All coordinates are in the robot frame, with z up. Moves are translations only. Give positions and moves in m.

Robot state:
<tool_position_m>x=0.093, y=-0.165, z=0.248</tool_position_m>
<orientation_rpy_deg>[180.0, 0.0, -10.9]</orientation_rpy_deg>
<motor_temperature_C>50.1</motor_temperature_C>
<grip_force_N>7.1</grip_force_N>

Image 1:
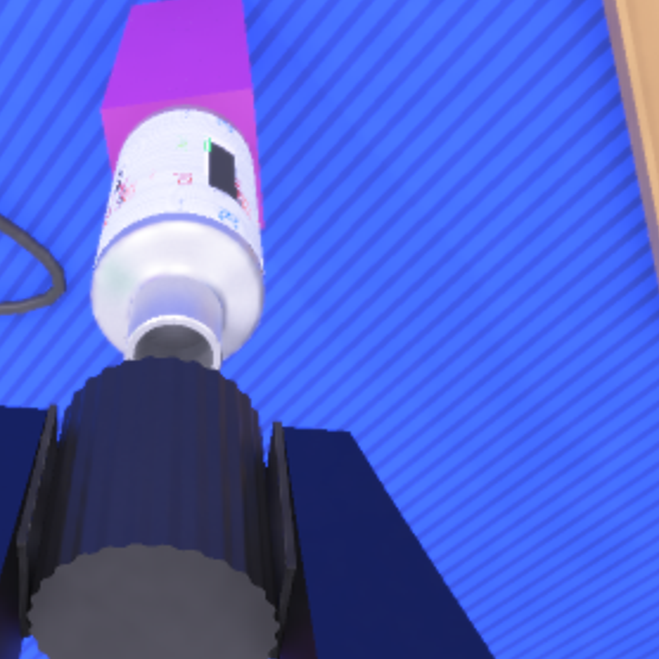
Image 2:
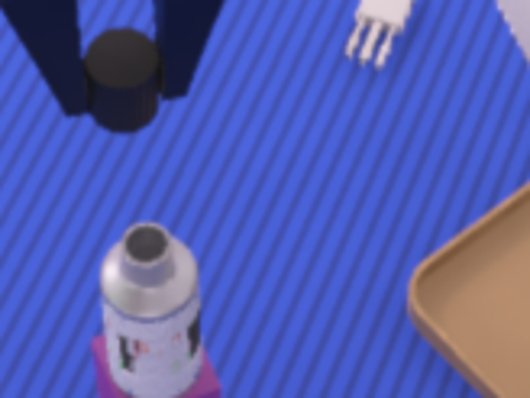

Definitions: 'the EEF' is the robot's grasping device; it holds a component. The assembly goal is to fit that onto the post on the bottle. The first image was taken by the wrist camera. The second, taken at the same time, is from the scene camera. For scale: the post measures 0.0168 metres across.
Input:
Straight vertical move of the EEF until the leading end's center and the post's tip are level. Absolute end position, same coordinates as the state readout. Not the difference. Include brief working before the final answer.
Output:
Now at x=0.093, y=-0.165, z=0.248
Move by x=0.000, y=0.000, z=-0.049
x: 0.093 + 0.000 = 0.093
y: -0.165 + 0.000 = -0.165
z: 0.248 - 0.049 = 0.199
=> x=0.093, y=-0.165, z=0.199

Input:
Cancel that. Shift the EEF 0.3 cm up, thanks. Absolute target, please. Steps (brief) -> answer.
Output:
Now at x=0.093, y=-0.165, z=0.248
Move by x=0.000, y=0.000, z=0.003
x: 0.093 + 0.000 = 0.093
y: -0.165 + 0.000 = -0.165
z: 0.248 + 0.003 = 0.251
=> x=0.093, y=-0.165, z=0.251
